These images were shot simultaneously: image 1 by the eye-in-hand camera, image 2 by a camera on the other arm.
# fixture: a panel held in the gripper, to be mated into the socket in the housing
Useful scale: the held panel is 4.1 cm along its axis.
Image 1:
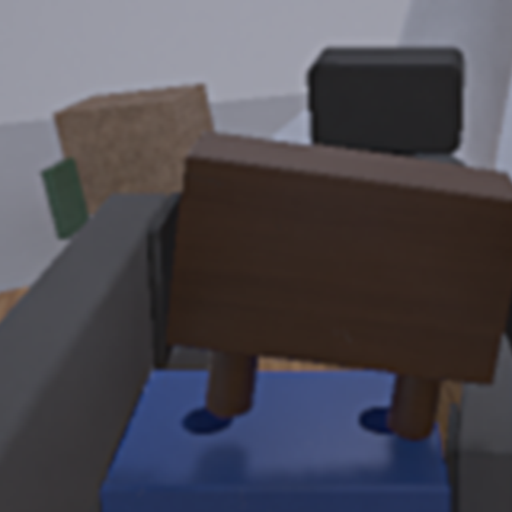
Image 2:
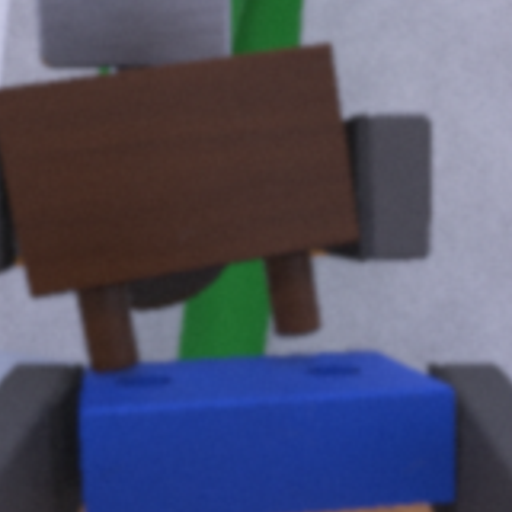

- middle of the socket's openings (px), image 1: [295, 420]
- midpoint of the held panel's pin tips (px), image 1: [319, 418]
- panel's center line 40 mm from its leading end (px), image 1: [356, 173]
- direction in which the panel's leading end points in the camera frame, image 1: [-0.14, 0.96, 0.22]
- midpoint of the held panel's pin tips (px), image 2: [208, 350]
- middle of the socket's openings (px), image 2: [240, 375]
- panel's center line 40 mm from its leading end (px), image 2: [162, 83]
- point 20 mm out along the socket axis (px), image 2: [236, 240]
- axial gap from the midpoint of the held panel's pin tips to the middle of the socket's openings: 3.3 mm
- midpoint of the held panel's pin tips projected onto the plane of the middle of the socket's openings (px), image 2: [209, 371]
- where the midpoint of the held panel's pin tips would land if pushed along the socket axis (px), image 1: [319, 437]
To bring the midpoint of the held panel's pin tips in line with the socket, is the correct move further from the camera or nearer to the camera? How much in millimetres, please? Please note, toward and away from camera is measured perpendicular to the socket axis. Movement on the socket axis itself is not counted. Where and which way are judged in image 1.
further, 4.9 mm
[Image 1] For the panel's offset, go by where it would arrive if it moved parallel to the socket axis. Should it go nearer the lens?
No
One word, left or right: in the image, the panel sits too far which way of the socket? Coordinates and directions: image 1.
right
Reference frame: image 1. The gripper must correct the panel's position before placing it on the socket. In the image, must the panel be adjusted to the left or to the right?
To the left
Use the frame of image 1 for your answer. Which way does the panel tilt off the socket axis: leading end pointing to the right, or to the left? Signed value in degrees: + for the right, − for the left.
-8
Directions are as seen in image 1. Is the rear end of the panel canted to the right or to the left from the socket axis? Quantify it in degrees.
right, 8 degrees
